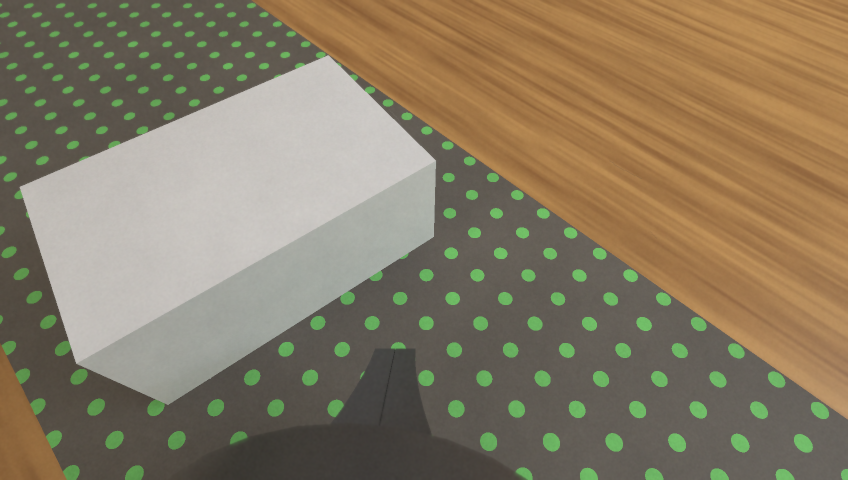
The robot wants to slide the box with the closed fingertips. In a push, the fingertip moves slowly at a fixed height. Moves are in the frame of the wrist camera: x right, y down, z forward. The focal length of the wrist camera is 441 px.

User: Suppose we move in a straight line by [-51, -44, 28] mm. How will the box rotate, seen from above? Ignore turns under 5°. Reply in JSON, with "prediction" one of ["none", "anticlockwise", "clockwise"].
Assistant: {"prediction": "none"}

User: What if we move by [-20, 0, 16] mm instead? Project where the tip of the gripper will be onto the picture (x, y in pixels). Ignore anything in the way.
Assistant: [342, 347]

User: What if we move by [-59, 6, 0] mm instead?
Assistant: [210, 380]

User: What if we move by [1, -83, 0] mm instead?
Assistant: [399, 96]

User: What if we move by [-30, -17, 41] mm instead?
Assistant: [329, 291]

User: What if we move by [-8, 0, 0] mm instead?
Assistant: [370, 359]

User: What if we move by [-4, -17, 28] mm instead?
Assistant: [390, 294]
